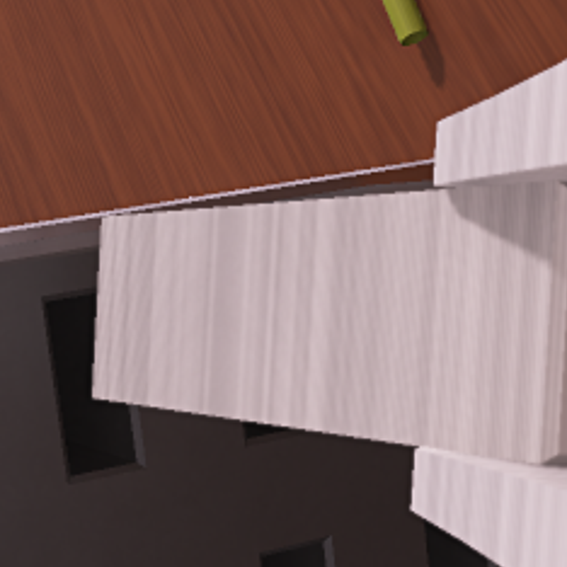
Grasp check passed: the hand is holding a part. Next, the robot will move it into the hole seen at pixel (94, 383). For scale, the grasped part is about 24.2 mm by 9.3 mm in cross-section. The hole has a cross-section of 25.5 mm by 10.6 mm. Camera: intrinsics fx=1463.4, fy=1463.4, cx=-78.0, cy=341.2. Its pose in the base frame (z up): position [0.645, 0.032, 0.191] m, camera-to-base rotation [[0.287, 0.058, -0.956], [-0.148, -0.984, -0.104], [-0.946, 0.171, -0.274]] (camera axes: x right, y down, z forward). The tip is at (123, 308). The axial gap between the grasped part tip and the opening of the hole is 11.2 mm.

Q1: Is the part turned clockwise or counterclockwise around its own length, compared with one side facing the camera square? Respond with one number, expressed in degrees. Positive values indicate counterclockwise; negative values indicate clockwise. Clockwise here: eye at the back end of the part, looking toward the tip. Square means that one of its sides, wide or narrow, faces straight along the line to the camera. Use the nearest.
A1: -1
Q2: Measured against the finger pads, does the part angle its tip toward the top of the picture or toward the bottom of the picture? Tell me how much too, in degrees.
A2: 1 degree down
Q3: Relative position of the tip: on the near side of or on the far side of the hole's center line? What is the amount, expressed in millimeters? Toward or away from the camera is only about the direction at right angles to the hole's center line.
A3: 2.4 mm to the near side
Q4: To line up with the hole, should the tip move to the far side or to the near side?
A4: Far side
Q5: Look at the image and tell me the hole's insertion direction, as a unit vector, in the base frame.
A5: [-1.00, 0.00, 0.00]
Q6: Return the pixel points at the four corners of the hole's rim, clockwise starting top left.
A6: (48, 302), (116, 289), (139, 463), (72, 477)
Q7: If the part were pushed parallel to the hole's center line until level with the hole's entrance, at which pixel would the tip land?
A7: (90, 306)
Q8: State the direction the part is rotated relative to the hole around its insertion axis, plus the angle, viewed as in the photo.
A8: clockwise, 12°
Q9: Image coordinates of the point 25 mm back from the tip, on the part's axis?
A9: (231, 312)
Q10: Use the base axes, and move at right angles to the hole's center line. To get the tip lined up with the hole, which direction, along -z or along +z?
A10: +z
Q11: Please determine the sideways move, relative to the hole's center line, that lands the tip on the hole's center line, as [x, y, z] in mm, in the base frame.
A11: [0.0, -11.1, 1.0]
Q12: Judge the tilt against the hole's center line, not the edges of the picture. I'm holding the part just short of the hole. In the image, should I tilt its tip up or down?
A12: Up
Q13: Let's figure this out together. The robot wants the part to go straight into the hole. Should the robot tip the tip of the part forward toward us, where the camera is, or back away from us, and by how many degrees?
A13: Back away from us, 6 degrees.
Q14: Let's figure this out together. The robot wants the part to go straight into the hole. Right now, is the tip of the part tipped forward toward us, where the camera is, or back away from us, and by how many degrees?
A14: Forward toward us, 6 degrees.
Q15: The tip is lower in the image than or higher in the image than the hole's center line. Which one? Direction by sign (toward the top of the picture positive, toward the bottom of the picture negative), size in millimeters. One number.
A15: 10.9
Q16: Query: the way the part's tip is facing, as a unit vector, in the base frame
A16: [-0.99, 0.00, 0.11]
